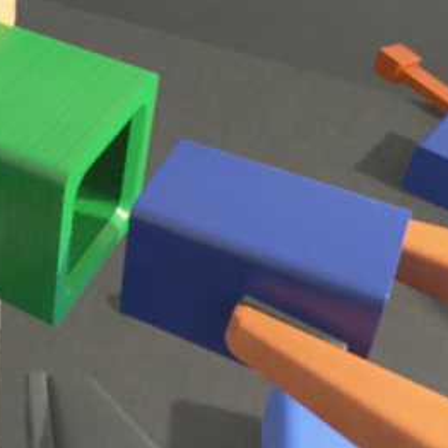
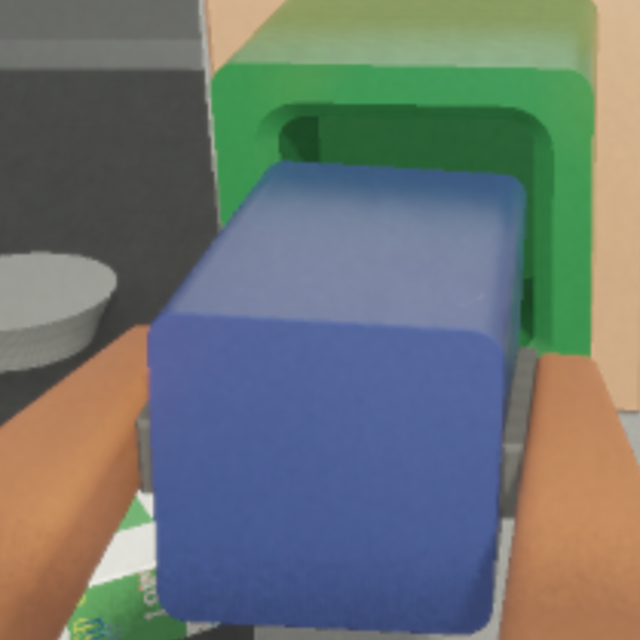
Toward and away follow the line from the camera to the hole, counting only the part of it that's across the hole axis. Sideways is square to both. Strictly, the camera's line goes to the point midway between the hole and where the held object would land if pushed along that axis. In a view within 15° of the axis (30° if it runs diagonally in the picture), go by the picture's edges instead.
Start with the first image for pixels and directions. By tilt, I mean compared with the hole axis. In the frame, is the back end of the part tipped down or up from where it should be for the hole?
up
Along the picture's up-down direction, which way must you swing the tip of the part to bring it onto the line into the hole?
Upward
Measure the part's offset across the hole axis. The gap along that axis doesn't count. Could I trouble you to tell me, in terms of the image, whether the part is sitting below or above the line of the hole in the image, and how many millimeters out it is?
Below, 1.1 mm
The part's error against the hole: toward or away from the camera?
Away
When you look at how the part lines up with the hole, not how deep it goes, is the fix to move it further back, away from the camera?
No
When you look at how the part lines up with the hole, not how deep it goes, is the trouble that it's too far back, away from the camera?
Yes
